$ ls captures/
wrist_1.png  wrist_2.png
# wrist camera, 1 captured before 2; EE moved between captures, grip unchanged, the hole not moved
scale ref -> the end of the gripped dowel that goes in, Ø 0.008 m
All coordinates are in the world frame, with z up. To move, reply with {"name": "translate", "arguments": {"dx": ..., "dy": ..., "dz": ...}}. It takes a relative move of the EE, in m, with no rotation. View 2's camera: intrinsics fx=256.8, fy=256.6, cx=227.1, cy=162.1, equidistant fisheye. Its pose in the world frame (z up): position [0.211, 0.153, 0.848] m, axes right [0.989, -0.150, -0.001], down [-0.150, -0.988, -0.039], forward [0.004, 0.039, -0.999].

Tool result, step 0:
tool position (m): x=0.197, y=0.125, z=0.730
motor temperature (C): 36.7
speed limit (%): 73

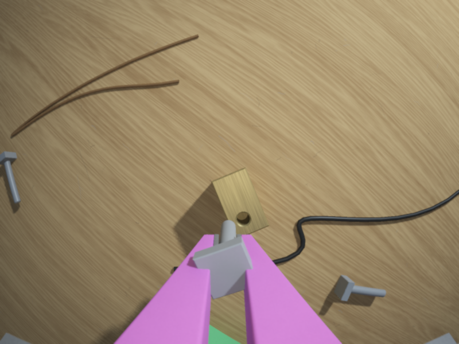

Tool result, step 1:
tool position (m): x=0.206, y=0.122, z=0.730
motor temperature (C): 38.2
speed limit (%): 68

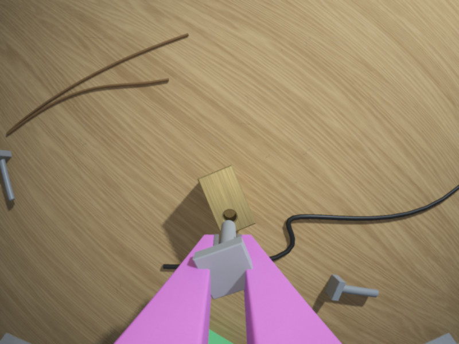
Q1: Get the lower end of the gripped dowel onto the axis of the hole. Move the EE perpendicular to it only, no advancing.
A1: {"name": "translate", "arguments": {"dx": 0.001, "dy": -0.001, "dz": 0.000}}
